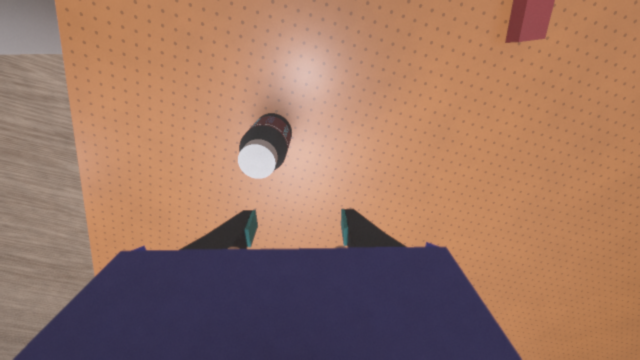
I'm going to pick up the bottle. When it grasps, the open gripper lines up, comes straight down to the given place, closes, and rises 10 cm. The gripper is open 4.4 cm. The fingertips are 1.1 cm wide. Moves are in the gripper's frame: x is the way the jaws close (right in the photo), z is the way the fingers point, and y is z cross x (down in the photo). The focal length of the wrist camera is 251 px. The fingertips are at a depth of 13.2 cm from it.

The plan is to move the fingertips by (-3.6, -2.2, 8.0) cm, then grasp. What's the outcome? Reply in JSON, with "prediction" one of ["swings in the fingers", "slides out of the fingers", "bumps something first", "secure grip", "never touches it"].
{"prediction": "slides out of the fingers"}

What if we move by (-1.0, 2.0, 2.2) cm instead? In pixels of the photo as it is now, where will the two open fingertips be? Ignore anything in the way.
(252, 223) and (321, 223)

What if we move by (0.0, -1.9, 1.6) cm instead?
(259, 171) and (339, 171)
